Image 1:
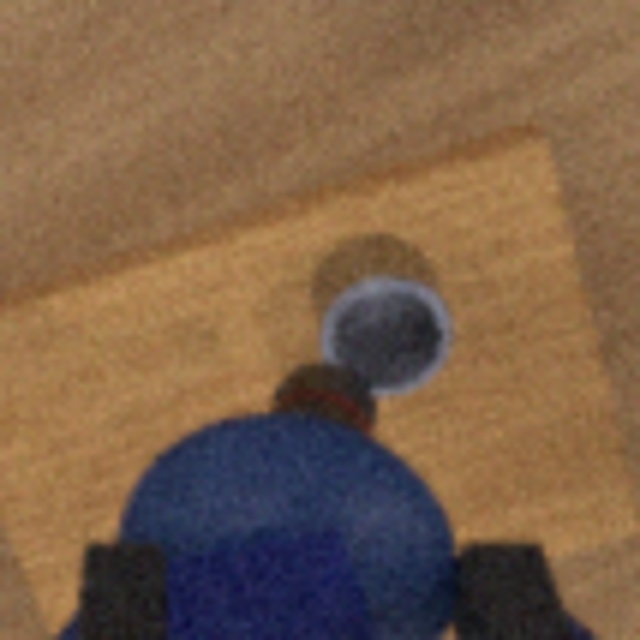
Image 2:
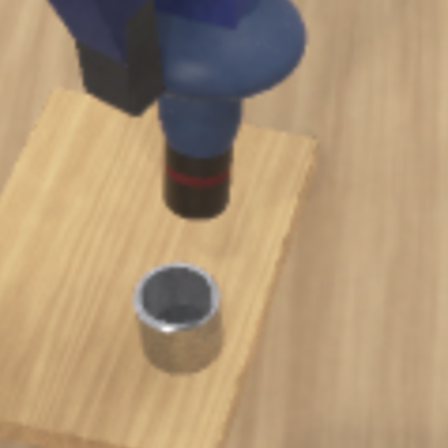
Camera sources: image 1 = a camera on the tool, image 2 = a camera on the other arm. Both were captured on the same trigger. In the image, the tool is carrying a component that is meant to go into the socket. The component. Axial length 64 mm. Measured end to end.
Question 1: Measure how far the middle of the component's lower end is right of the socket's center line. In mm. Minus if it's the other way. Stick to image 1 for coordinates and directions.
-9.2

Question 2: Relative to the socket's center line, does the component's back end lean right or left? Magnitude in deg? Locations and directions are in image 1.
left, 10°

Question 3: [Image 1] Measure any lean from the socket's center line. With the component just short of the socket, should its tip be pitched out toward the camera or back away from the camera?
Out toward the camera

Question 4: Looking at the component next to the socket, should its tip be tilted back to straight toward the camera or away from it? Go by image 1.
Its tip should be tilted back toward the camera.
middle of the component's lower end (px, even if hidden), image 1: (324, 407)
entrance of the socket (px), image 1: (387, 339)
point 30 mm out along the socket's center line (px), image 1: (417, 453)
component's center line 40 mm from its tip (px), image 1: (278, 593)
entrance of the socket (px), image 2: (175, 294)
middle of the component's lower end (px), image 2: (195, 199)
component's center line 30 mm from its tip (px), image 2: (202, 59)
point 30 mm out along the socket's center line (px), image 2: (160, 189)
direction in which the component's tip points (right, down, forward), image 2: [-0.13, 0.59, 0.80]
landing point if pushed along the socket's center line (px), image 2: (203, 263)
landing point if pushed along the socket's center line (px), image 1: (313, 341)

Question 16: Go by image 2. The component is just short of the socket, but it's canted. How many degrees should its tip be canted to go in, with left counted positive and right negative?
-7°

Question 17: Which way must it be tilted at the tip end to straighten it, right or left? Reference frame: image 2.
right
